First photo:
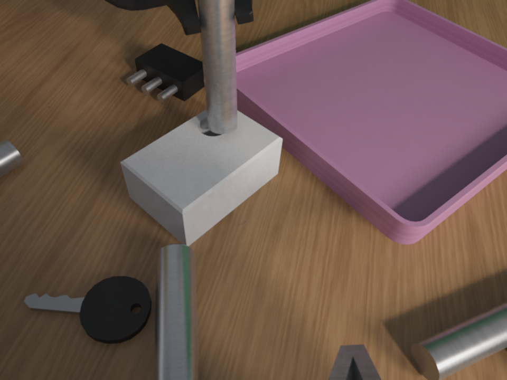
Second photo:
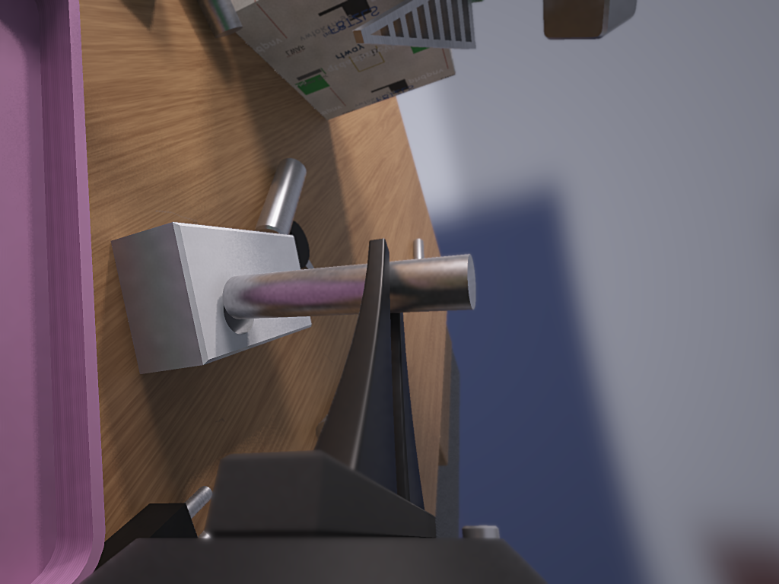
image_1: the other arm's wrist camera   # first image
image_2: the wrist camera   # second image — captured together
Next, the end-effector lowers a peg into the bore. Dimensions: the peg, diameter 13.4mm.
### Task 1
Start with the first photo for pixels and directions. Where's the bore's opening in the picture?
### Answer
[213, 126]
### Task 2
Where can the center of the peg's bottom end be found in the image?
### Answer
[222, 125]
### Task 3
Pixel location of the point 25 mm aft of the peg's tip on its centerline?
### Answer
[220, 74]
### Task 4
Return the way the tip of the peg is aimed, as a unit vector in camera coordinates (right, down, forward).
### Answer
[0.01, 0.73, 0.68]
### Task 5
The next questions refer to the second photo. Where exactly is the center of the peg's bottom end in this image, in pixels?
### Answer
[239, 297]
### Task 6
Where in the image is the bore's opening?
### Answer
[239, 312]
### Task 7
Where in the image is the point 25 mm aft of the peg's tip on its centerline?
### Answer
[309, 292]
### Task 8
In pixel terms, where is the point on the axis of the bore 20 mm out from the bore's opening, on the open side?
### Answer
[294, 301]
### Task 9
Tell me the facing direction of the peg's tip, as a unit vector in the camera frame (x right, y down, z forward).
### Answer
[-0.93, 0.06, 0.35]
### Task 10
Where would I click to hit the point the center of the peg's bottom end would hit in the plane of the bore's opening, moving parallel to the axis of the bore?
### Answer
[233, 298]
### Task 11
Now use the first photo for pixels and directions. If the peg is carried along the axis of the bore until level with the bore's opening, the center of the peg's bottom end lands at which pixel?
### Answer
[222, 129]
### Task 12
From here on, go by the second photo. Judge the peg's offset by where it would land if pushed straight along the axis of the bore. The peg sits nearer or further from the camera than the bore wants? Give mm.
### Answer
Nearer, 2 mm.
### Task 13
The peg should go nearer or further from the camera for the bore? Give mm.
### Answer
Further, 2 mm.
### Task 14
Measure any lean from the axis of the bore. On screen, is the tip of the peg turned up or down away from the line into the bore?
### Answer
up
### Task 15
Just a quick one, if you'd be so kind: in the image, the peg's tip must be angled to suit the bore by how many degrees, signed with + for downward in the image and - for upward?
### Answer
+6.4°
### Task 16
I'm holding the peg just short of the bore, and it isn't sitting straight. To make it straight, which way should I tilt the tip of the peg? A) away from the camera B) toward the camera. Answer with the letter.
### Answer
B
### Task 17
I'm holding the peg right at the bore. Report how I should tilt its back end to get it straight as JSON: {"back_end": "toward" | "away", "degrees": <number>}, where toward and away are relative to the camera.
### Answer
{"back_end": "away", "degrees": 3.4}
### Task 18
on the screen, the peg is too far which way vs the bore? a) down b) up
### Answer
b
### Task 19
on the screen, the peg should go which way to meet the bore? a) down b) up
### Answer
a
